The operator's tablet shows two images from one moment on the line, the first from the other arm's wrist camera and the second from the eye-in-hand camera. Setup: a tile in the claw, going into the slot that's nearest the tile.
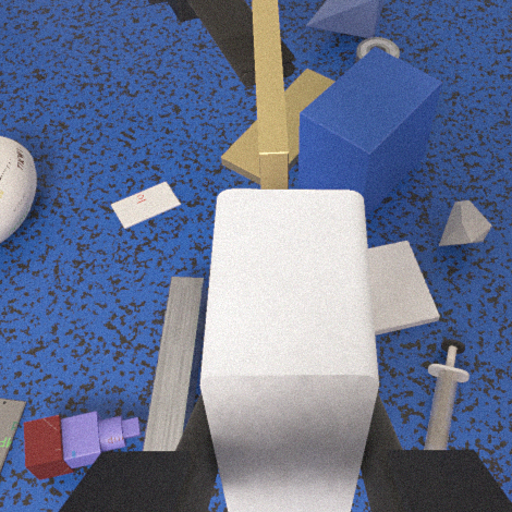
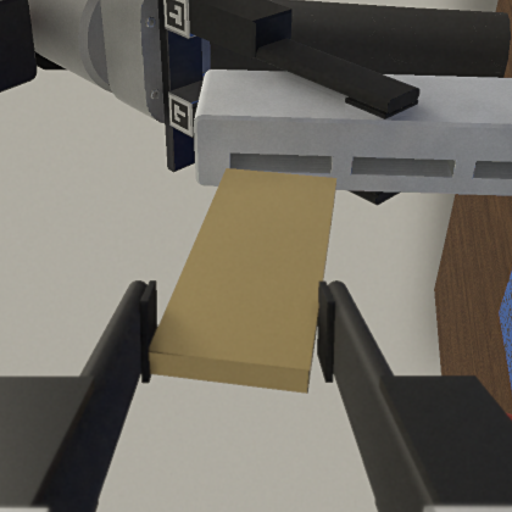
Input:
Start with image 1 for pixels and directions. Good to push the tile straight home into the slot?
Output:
Not yet. Swing the tile's back end 4° to the right and 7° away from the viewer, pivoting on its leading end. Shift the tile 7 mm to the right. Then guide it straight in.
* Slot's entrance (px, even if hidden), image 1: [304, 281]
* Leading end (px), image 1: [275, 200]
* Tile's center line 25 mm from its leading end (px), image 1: [270, 125]
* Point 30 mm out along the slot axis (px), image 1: [303, 187]
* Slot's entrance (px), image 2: [280, 163]
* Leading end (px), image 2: [280, 182]
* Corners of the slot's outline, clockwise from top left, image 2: [230, 153], [332, 156], [331, 173], [230, 170]
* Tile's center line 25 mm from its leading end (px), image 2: [270, 219]
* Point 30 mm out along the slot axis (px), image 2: [280, 208]
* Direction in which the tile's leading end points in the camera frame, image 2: [0.15, -0.51, 0.85]
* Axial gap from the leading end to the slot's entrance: 25 mm
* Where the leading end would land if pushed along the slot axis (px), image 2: [281, 145]
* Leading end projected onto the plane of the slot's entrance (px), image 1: [273, 281]
